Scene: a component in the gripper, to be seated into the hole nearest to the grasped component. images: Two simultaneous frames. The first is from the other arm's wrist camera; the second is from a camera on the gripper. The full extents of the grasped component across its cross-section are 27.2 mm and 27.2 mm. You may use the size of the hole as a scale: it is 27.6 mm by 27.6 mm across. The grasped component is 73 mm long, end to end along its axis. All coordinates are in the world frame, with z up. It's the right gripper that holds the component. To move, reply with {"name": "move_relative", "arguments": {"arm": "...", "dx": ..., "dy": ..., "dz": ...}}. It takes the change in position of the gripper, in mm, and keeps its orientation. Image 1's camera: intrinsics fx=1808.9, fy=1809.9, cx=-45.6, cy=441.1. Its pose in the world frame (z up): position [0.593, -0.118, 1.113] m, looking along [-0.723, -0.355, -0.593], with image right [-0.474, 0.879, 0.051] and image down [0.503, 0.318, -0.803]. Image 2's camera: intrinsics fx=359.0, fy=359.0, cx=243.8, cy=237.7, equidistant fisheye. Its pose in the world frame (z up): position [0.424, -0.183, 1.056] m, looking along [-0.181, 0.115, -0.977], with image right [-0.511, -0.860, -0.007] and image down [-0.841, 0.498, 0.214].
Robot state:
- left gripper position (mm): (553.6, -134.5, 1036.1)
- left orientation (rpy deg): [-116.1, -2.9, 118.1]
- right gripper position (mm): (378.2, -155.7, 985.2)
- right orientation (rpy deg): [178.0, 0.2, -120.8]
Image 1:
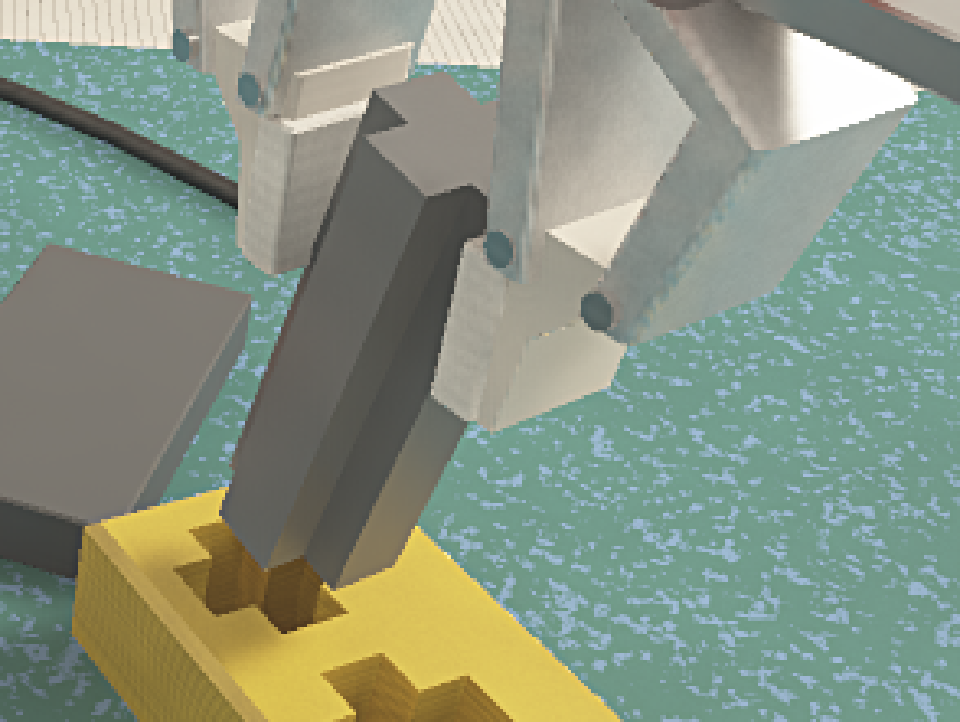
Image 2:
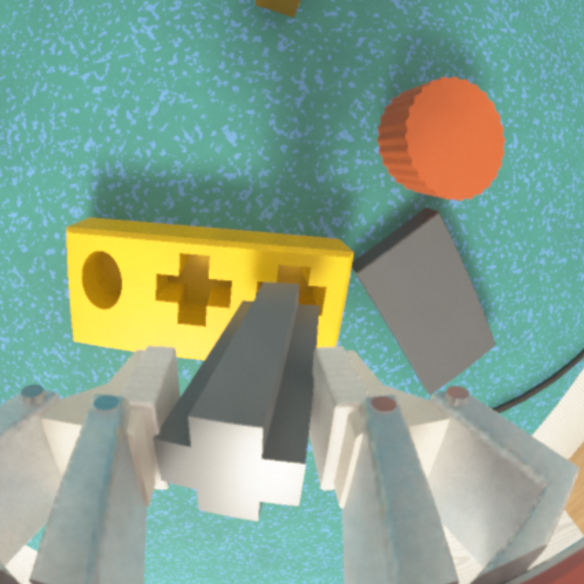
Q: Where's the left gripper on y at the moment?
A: -134.5
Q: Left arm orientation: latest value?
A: [-116.1, -2.9, 118.1]
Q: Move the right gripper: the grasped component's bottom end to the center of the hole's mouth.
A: {"name": "move_relative", "arguments": {"arm": "right", "dx": -1.4, "dy": -5.4, "dz": -14.7}}
